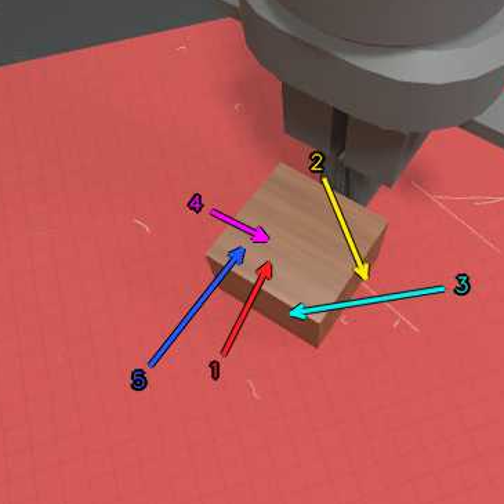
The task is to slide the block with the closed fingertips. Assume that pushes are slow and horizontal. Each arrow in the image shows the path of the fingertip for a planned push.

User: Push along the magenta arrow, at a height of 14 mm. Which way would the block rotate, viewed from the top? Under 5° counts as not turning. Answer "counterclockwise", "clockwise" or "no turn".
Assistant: no turn

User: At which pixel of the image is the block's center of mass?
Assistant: (299, 256)

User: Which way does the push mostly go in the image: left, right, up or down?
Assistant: right

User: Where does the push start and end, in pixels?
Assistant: From (212, 212) to (266, 238)
